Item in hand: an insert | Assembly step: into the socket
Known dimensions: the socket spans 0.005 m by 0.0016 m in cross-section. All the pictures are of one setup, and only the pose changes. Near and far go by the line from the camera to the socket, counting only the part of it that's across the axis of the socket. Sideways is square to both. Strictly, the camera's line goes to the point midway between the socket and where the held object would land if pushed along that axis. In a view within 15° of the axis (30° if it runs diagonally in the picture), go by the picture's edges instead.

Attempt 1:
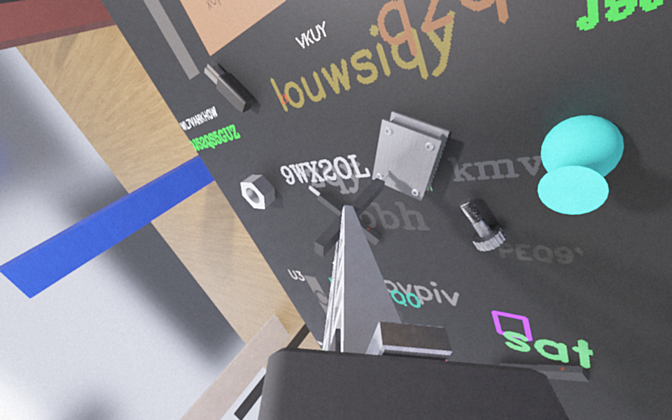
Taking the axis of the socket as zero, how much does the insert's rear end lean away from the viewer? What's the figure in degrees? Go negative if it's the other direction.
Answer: 0.3

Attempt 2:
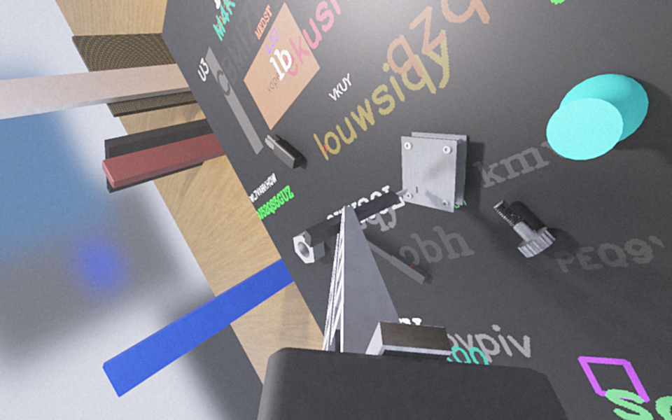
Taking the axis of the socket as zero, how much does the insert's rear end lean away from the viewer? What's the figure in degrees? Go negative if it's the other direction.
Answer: 6.6

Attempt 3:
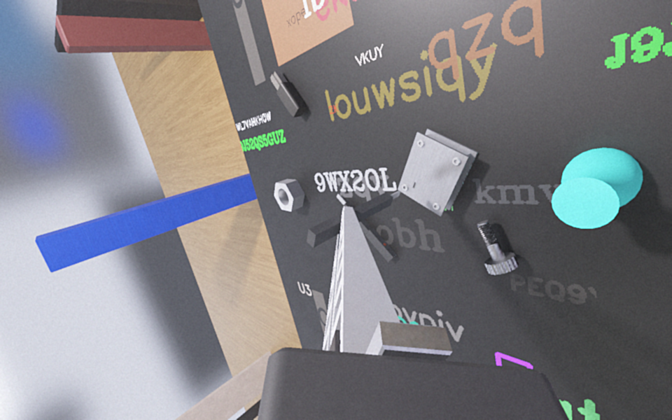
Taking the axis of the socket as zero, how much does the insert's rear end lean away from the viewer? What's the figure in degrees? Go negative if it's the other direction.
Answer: 0.0

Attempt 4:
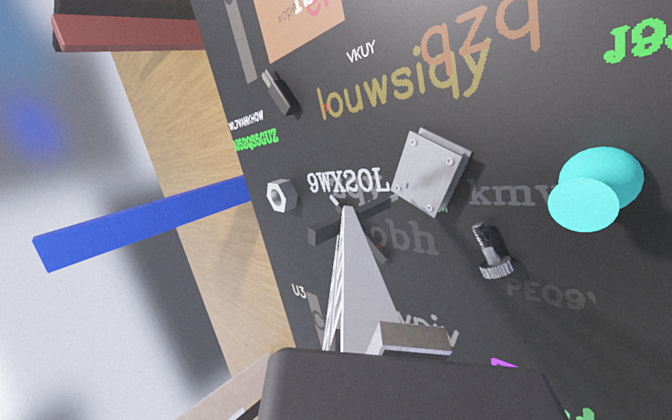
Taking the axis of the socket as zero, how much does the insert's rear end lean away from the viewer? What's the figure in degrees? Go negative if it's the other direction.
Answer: -2.6

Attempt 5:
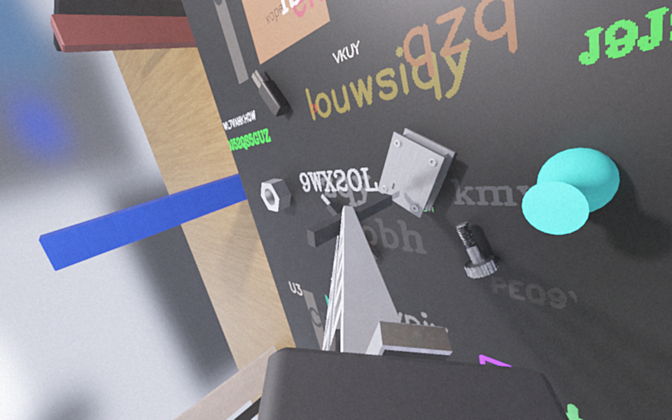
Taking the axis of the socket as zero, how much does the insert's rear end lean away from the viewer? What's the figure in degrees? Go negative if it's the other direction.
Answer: -1.2

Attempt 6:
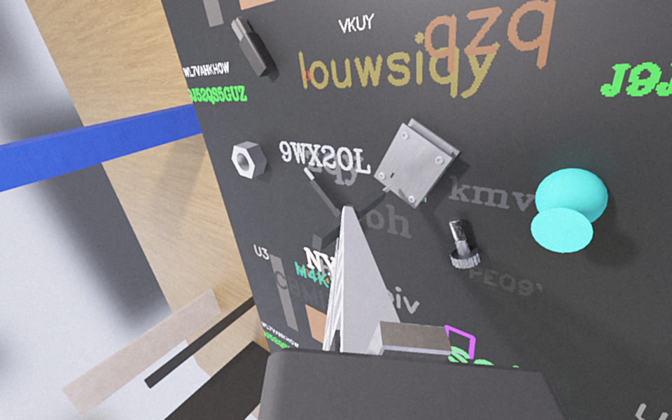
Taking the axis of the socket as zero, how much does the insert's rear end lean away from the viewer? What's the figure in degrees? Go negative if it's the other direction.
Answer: -1.6

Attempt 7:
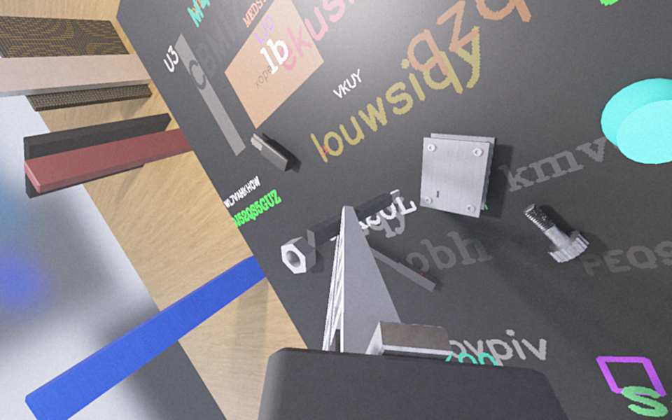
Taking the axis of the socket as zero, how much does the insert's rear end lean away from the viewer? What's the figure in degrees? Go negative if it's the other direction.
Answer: 5.5

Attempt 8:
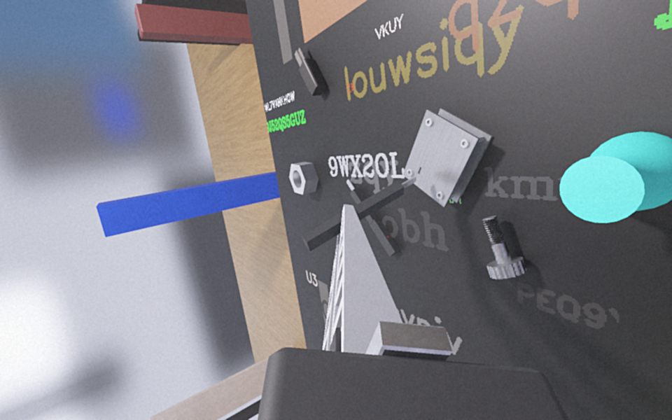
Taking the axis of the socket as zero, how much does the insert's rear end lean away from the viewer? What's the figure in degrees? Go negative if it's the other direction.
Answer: 14.7
